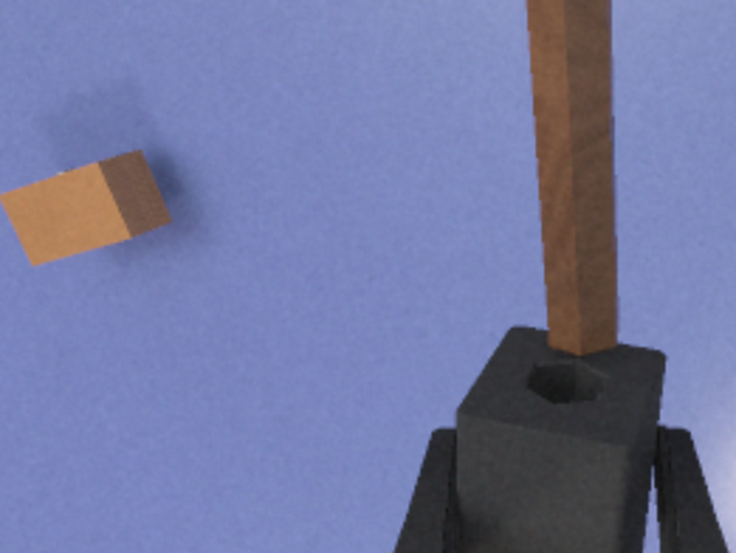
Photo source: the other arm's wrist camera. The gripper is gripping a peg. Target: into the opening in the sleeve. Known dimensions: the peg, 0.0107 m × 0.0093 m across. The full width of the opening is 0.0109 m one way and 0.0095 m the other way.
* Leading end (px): (584, 339)
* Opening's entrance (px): (566, 380)
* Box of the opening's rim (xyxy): [527, 360, 604, 401]
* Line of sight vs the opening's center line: 57°
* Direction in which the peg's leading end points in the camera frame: [0.05, 0.82, 0.57]
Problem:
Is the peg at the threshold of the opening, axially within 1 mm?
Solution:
Yes
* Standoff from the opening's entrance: 0.6 mm
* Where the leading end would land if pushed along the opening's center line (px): (584, 343)
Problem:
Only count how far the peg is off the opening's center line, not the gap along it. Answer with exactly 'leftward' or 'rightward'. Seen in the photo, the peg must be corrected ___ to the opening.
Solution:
leftward
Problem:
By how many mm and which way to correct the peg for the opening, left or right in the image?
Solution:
2.2 mm left
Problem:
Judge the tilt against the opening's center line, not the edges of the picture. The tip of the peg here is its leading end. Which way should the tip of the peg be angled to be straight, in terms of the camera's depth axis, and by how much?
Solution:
Away from the camera, 2°
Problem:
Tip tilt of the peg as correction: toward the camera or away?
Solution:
As correction, the tip should be tilted 2° away from the camera.
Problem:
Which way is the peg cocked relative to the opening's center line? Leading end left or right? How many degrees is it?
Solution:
6° right
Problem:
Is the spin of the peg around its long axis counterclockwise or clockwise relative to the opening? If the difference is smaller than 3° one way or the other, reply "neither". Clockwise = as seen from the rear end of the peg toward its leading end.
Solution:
Counterclockwise
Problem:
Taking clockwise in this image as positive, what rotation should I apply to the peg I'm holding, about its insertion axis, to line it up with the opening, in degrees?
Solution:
+9°
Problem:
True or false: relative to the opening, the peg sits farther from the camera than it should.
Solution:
True
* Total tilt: 6°
